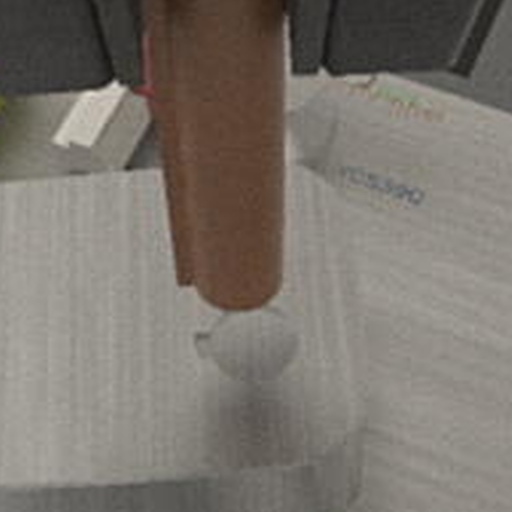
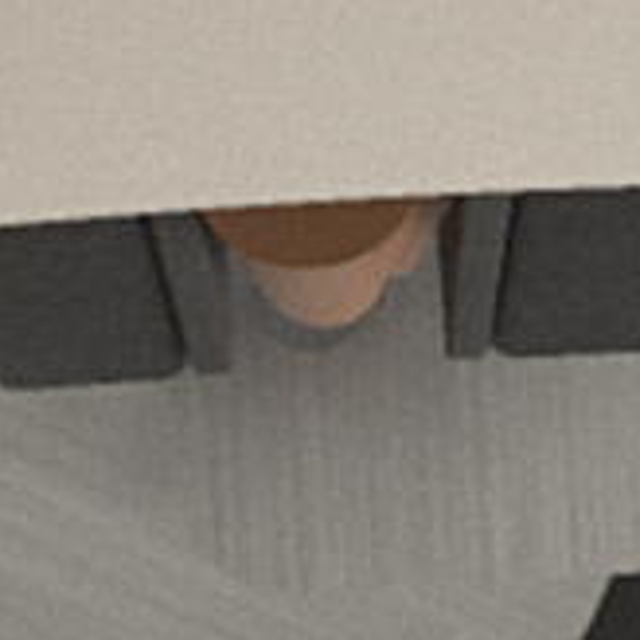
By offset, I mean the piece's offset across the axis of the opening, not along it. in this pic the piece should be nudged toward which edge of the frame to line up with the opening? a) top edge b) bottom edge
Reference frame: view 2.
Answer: b

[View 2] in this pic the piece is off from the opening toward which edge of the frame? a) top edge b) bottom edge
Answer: a

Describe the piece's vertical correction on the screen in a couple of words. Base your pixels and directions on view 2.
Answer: Move it down

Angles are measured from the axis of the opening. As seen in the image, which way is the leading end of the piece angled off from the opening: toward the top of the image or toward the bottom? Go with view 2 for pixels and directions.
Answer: top

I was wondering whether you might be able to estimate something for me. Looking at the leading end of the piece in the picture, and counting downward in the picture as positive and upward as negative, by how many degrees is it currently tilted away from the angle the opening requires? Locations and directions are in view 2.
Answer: -2°

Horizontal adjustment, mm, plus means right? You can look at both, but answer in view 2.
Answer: -0.8 mm

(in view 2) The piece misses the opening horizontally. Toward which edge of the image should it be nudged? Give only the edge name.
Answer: left

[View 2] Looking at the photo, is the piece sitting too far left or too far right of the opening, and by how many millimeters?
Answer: Too far right, 0.8 mm

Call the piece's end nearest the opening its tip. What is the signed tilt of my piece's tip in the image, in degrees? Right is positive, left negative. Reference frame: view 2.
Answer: 2°

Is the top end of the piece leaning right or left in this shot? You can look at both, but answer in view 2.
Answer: Left.
